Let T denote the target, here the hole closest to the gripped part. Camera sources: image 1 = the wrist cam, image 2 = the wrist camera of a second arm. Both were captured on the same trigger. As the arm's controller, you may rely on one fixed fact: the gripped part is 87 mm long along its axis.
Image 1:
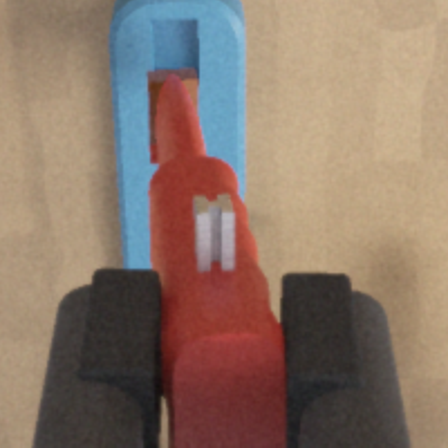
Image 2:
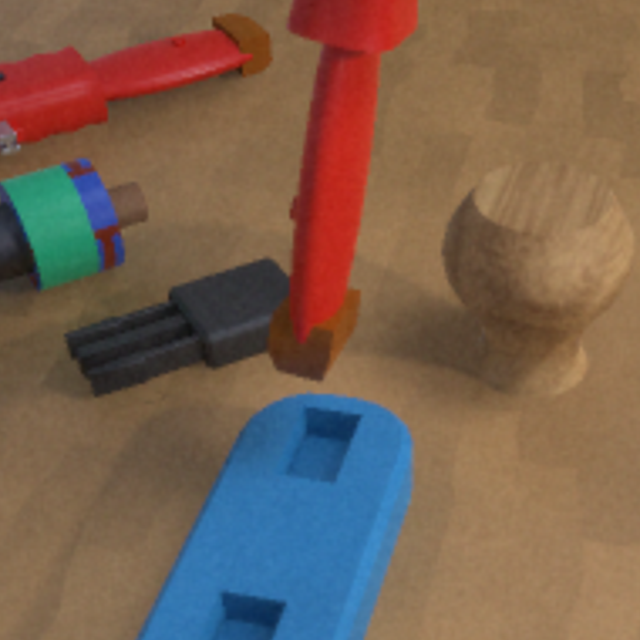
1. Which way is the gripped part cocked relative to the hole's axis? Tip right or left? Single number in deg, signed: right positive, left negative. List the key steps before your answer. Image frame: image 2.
Tip at (310, 360)
30 mm back along its center line: (336, 163)
If it were straight, that would be at (294, 177)
The difference has a component of 43.7 px right
At about 7.44 px/mm, that's 43.7 / 7.44 = 5.9 mm
Its rear end leans asin(5.9 / 30) = 11° that way, so its tip points left
Final answer: -11

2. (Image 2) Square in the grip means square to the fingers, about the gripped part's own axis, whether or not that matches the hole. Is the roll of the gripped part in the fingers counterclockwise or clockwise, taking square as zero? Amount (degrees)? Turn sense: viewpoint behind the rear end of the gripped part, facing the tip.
counterclockwise, 1 degree

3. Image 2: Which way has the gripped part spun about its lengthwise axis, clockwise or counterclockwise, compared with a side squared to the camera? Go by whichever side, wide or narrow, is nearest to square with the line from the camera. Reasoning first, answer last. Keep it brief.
Across its tip, its midline runs from (288, 354) to (332, 366)
Square to the camera, that would run from (287, 356) to (333, 363)
So it's rolled about 13° clockwise
Final answer: clockwise

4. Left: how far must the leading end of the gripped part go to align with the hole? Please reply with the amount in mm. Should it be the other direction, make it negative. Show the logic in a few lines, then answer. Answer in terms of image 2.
Tip at (310, 360), hole at (318, 443)
Gap along the axis ≈ 16.5 mm
Pushed straight in, it lands at (317, 442)
Its miss has a component of 1.0 px left
Scale that way ≈ 6.16 px/mm
Offset = 1.0 / 6.16 = 0.2 mm
Final answer: -0.2

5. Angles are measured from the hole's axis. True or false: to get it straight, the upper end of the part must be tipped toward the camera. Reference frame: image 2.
True

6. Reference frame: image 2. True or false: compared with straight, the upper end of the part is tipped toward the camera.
False

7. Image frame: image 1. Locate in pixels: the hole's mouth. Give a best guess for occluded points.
(175, 53)

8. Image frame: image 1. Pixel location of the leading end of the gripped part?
(170, 100)

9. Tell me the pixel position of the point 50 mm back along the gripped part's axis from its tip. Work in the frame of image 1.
(196, 238)

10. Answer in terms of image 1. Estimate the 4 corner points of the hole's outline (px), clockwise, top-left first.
(149, 19), (198, 19), (199, 85), (152, 85)

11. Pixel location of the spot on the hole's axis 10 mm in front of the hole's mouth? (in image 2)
(314, 395)

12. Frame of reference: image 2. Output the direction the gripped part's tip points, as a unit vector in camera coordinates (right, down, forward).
[-0.17, 0.79, 0.59]

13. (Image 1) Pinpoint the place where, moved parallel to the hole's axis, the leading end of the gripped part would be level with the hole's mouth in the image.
(173, 52)

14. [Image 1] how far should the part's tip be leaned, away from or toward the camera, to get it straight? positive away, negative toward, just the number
-14°

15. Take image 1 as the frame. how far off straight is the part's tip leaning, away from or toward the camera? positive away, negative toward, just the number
+14°
